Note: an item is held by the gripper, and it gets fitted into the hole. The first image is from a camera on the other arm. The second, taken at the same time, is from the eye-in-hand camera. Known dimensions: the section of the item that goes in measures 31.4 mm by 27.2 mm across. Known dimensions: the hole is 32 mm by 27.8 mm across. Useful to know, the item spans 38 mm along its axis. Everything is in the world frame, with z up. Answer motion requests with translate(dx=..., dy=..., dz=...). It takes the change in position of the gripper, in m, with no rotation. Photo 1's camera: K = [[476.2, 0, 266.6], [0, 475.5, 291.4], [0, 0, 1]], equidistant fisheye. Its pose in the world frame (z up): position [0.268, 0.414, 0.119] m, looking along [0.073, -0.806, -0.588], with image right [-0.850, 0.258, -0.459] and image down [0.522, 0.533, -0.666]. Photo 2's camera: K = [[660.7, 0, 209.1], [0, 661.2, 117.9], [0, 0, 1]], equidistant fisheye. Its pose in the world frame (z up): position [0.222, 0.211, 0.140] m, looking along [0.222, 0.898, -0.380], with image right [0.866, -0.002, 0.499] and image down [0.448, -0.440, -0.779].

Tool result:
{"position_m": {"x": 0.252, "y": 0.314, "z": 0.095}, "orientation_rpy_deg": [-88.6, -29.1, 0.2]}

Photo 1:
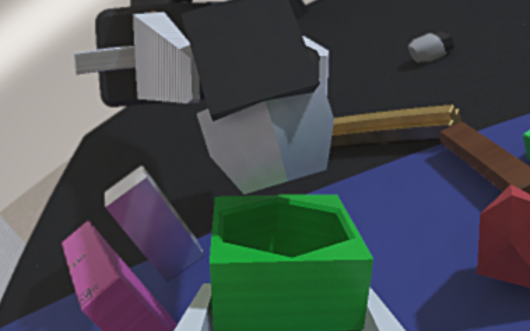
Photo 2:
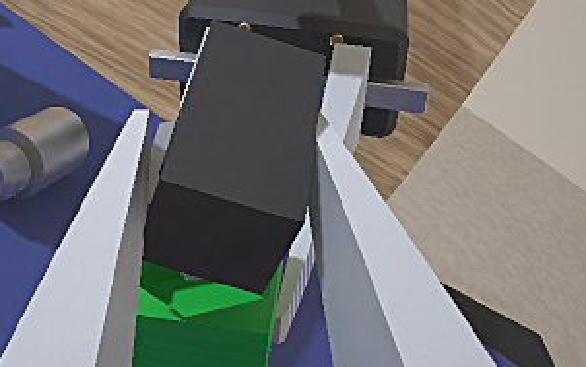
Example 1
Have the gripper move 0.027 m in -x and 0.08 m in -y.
translate(dx=-0.027, dy=-0.080, dz=0.000)
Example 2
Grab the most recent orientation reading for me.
[-88.6, -29.1, 0.2]
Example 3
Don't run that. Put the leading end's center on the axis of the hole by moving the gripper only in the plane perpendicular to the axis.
translate(dx=0.000, dy=0.003, dz=0.000)
